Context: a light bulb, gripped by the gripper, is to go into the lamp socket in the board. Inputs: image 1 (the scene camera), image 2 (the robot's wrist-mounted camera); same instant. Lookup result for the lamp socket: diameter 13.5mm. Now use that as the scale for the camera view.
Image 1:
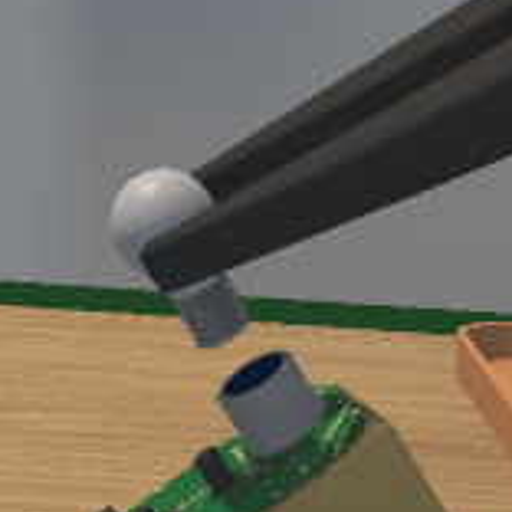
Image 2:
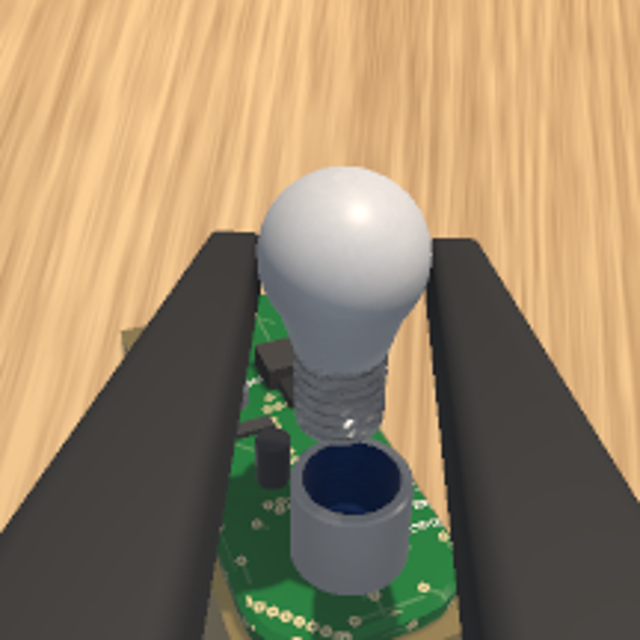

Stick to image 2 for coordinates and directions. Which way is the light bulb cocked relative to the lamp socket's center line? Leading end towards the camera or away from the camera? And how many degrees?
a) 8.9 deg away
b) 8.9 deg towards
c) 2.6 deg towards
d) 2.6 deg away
d

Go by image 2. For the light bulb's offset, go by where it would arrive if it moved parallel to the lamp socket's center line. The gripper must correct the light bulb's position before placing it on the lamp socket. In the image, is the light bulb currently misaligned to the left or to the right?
To the left

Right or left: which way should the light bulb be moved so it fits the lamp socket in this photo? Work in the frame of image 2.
right

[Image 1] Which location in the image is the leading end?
[224, 333]

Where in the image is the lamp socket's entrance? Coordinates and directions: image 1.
[253, 374]

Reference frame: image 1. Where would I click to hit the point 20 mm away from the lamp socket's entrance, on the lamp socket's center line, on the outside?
[201, 289]

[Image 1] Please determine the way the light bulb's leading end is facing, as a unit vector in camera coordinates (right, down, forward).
[0.46, 0.87, 0.16]

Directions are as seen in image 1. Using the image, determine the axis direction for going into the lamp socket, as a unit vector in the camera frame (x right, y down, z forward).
[0.50, 0.85, 0.15]

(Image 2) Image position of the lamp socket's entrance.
[351, 476]

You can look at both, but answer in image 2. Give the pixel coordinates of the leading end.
[339, 414]

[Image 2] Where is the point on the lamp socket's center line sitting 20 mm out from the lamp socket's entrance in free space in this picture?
[356, 357]

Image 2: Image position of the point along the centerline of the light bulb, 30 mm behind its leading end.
[345, 217]

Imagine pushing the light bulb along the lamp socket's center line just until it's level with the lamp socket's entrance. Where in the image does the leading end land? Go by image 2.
[337, 476]

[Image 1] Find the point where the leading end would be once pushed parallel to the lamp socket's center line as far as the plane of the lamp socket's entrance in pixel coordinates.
[252, 379]
